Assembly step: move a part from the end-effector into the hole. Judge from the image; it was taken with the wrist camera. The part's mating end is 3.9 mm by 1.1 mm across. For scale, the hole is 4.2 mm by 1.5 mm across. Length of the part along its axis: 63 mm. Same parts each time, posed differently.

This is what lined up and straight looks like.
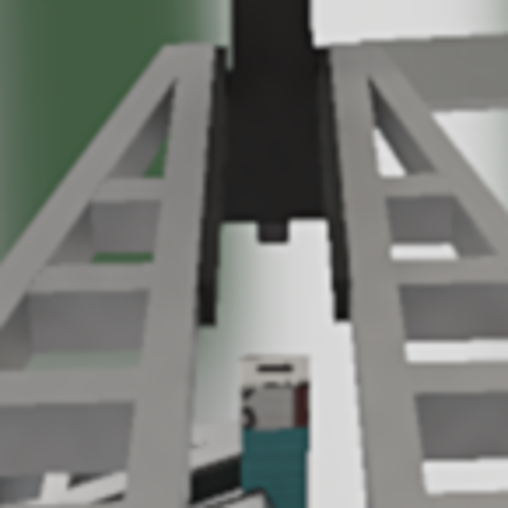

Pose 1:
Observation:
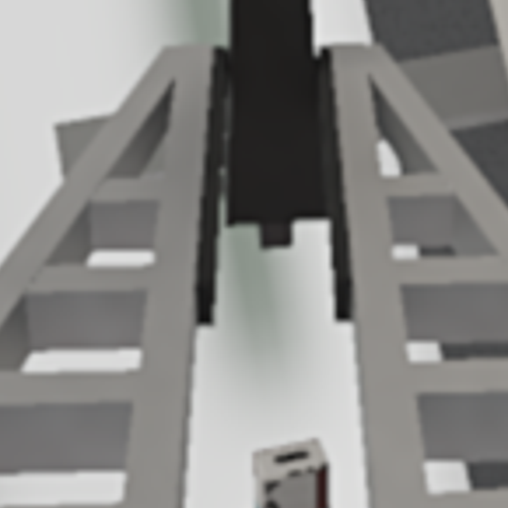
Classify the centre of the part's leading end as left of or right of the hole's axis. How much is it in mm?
1.2 mm left
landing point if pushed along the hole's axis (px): (280, 445)

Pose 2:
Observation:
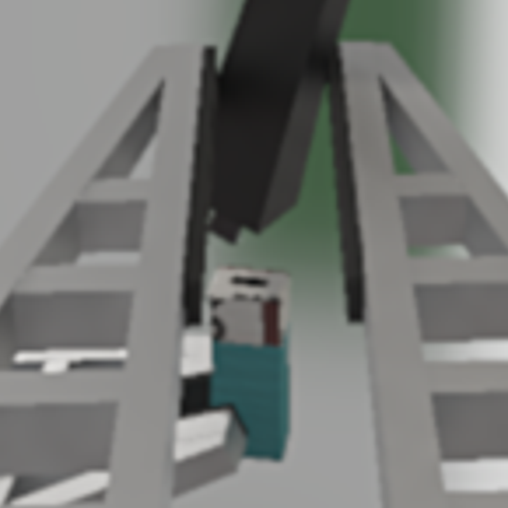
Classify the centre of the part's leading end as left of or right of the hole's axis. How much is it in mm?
2.8 mm left
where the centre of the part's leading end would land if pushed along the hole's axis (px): (223, 275)
